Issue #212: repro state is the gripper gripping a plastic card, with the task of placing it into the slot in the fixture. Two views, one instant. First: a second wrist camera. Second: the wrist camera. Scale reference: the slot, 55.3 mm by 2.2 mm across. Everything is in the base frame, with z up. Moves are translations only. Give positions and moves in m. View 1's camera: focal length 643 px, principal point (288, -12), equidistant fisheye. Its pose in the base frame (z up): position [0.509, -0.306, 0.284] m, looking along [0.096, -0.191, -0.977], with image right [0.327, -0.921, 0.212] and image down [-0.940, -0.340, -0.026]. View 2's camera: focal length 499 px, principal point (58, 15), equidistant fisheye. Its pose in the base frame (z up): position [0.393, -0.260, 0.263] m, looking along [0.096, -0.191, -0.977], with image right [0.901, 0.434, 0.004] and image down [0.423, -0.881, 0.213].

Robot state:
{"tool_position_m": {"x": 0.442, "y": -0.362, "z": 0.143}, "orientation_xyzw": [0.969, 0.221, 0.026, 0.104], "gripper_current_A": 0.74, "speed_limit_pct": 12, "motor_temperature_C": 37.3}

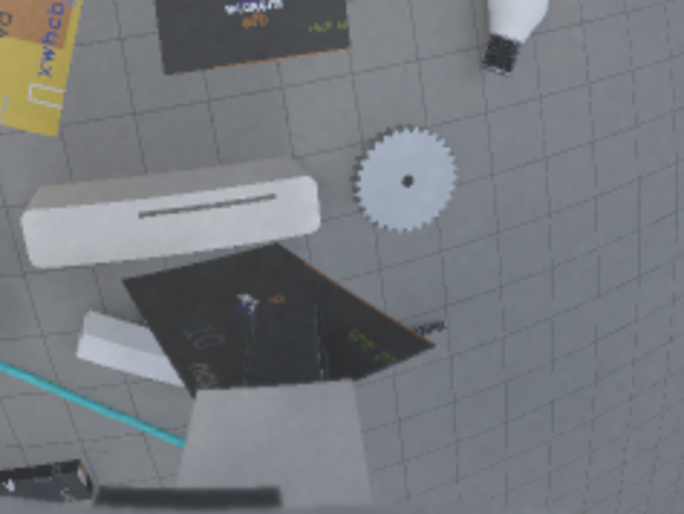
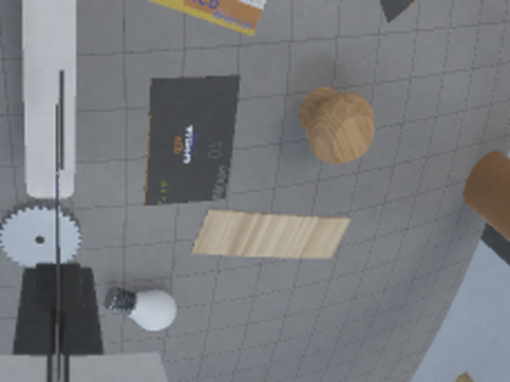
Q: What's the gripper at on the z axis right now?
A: 0.143 m

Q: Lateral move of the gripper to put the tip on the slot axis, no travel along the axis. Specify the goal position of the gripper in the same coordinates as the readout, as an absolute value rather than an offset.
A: {"x": 0.447, "y": -0.367, "z": 0.143}

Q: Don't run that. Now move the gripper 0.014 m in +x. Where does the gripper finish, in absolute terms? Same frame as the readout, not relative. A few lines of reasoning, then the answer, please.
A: Now at {"x": 0.442, "y": -0.362, "z": 0.143}
Move by {"x": 0.014, "y": 0.000, "z": 0.000}
x: 0.442 + 0.014 = 0.456
y: -0.362 + 0.000 = -0.362
z: 0.143 + 0.000 = 0.143
So: {"x": 0.456, "y": -0.362, "z": 0.143}
